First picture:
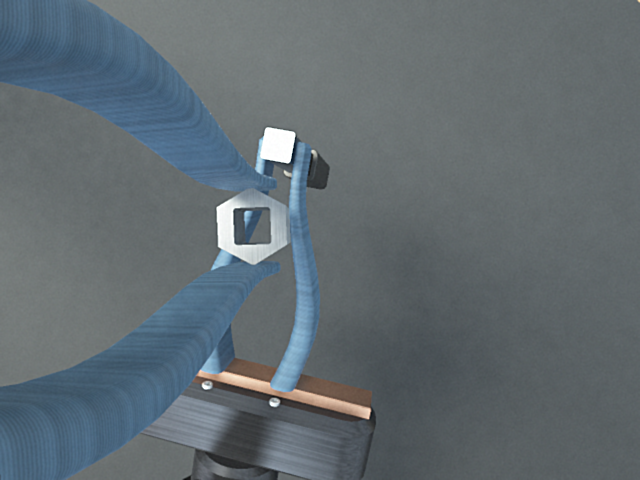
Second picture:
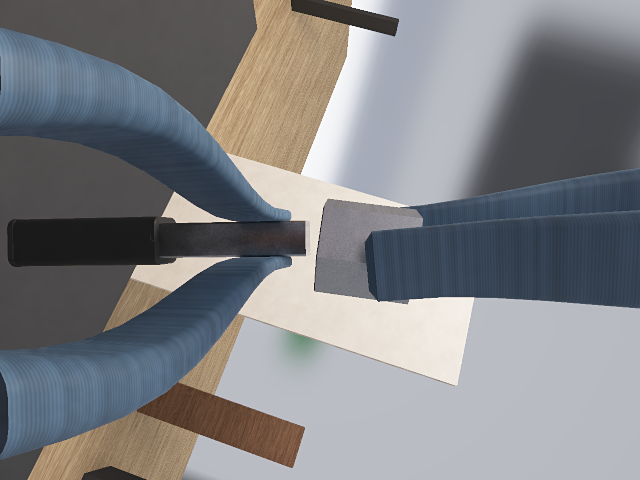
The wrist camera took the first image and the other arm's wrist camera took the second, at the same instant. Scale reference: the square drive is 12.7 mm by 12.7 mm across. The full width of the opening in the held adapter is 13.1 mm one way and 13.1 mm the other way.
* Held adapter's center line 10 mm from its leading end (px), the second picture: [355, 248]
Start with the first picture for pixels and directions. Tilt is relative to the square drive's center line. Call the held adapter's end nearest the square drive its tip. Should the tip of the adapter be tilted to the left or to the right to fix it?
The tip should be tilted to the right.
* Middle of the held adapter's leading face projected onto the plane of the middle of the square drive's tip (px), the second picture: [291, 243]
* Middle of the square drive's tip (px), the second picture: [307, 238]
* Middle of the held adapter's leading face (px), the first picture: [260, 226]
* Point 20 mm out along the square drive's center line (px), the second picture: [362, 237]
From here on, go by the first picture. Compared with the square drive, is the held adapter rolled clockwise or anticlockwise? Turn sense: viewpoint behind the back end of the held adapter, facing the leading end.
Anticlockwise
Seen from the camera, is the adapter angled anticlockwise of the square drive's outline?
Yes
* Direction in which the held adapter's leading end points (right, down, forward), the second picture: [-0.99, -0.13, 0.06]
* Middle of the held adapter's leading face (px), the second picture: [320, 243]
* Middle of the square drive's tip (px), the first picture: [277, 145]
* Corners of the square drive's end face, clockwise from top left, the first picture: [266, 127], [295, 132], [289, 162], [260, 157]
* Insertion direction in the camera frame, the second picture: [-0.99, 0.02, 0.10]
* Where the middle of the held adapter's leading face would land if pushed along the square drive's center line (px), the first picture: [266, 226]
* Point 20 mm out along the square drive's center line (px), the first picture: [265, 135]
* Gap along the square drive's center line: 8 mm
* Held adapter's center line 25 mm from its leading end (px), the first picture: [252, 226]
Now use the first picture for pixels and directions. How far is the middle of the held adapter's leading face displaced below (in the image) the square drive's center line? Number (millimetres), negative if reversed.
34
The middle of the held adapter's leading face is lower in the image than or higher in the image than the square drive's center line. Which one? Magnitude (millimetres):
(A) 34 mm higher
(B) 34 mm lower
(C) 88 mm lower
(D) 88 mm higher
B
